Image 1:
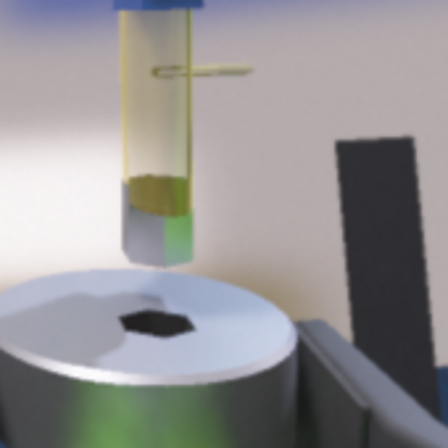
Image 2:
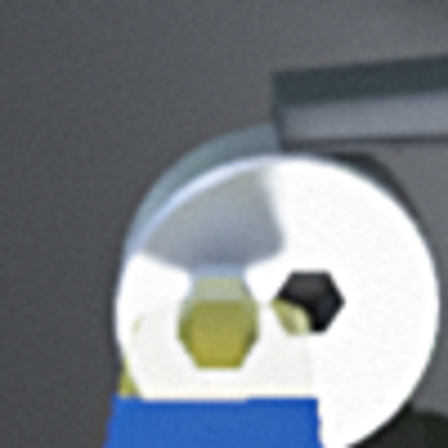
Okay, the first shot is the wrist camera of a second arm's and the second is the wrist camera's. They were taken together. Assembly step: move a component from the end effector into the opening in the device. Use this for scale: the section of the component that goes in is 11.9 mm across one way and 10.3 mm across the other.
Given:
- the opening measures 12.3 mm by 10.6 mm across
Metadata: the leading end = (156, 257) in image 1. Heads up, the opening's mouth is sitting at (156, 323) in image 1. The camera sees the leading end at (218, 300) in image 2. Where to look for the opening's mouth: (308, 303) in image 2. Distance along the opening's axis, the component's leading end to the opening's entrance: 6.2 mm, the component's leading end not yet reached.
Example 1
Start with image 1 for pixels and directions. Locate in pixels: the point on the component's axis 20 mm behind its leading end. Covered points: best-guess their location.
(155, 138)

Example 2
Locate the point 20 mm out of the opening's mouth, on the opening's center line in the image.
(155, 194)

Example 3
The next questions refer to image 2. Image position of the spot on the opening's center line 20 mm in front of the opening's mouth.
(314, 359)

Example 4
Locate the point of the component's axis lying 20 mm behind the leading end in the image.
(218, 358)

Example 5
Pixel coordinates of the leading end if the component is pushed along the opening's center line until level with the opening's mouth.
(219, 284)

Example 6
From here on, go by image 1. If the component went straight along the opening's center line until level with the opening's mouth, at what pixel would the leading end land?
(157, 294)

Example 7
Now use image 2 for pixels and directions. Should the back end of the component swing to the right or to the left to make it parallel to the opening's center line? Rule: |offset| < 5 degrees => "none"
none

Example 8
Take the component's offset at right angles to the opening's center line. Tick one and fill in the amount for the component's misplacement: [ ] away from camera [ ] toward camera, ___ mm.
Toward camera, 4 mm

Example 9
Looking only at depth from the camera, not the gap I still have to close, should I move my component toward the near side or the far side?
Toward the far side.

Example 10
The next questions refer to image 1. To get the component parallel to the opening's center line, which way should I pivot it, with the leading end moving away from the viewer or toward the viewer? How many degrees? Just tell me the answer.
0 degrees
